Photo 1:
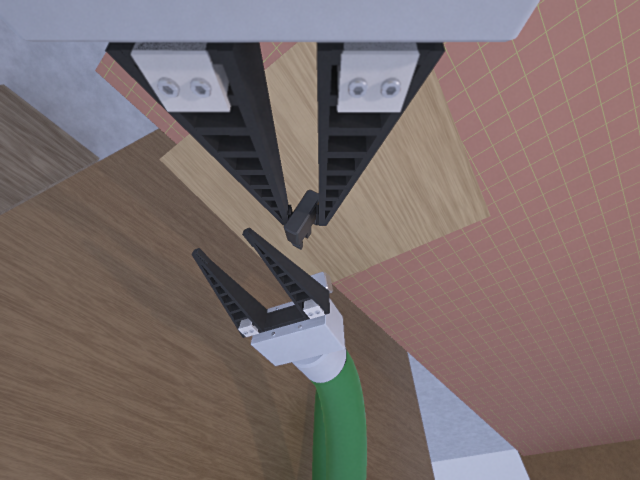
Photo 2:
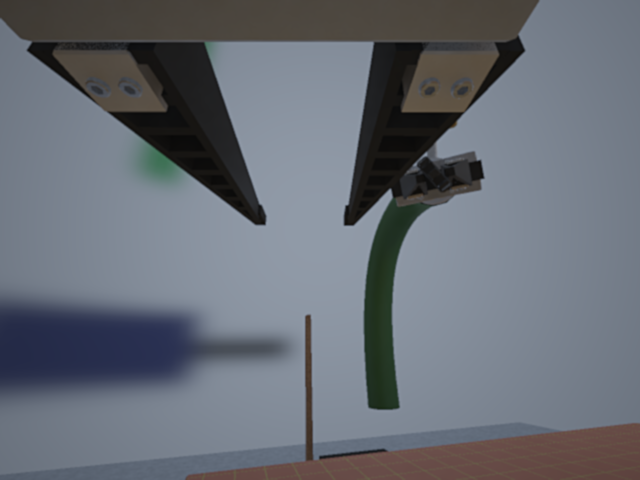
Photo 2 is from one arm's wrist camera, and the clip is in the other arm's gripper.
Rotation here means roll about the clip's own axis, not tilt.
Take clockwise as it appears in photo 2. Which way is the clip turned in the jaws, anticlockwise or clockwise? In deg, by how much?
anticlockwise, 28.7°

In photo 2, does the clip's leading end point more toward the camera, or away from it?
toward

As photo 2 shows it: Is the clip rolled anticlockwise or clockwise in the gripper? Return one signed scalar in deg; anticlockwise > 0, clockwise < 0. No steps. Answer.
28.7

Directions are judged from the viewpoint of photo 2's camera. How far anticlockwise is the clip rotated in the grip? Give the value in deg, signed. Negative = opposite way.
28.7
